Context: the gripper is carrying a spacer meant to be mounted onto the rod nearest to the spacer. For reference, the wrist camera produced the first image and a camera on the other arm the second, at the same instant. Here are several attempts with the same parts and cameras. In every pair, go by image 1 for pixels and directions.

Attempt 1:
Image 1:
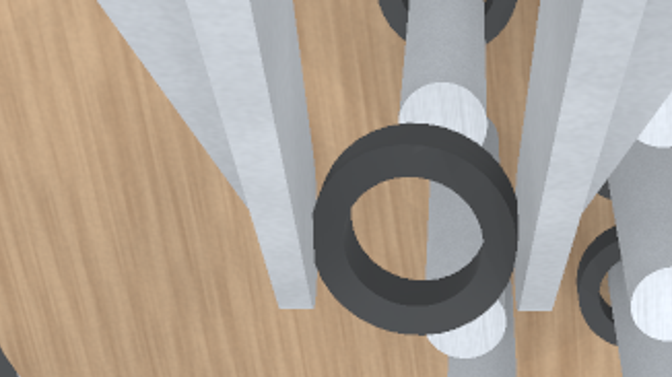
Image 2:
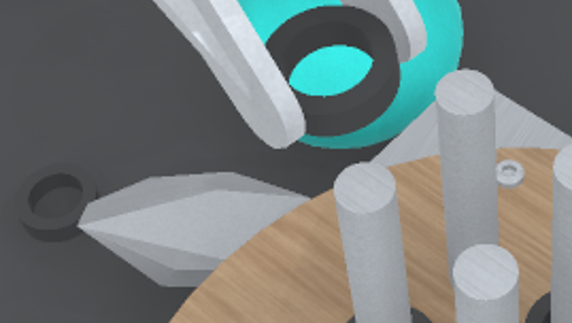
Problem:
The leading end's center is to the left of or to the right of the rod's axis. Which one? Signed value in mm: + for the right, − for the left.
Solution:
-2.1

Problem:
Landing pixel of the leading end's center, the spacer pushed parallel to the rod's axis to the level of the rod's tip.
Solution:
[425, 115]

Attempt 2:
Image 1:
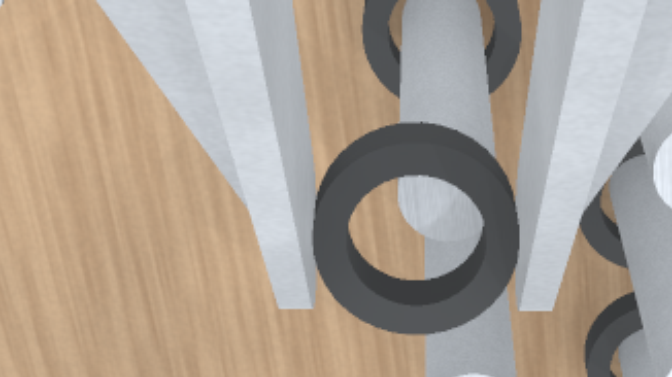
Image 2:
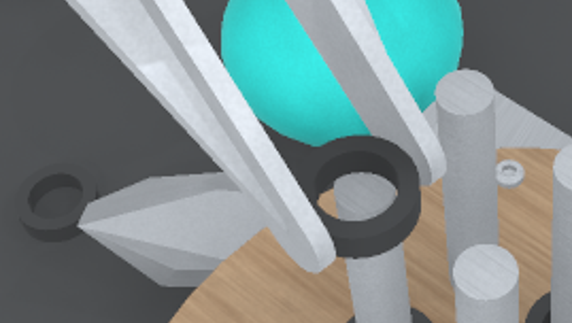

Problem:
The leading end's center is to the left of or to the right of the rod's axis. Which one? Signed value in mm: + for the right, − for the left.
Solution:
-3.3

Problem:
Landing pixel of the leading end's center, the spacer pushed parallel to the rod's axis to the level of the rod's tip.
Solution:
[415, 216]

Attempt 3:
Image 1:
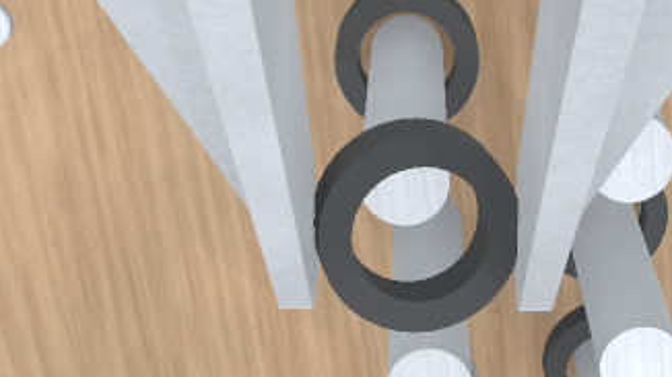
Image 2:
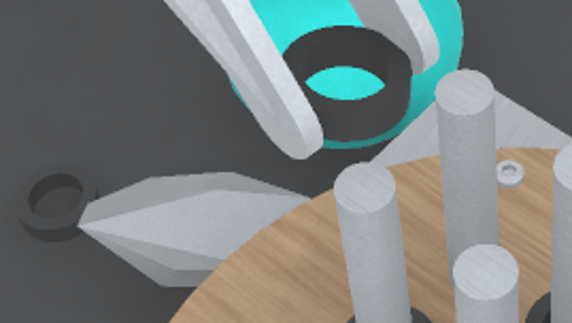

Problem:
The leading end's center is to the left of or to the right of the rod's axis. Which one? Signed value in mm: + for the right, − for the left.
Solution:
0.8

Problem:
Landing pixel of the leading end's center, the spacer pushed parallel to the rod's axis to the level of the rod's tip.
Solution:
[411, 155]

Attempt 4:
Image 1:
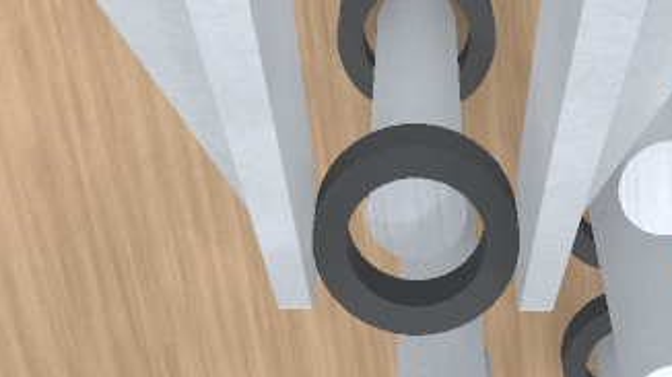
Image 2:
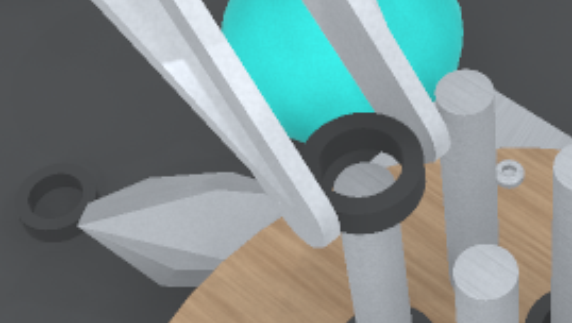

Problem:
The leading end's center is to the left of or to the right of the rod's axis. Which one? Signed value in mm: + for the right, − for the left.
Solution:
0.0

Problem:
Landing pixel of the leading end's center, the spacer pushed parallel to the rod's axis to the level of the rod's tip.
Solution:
[416, 213]
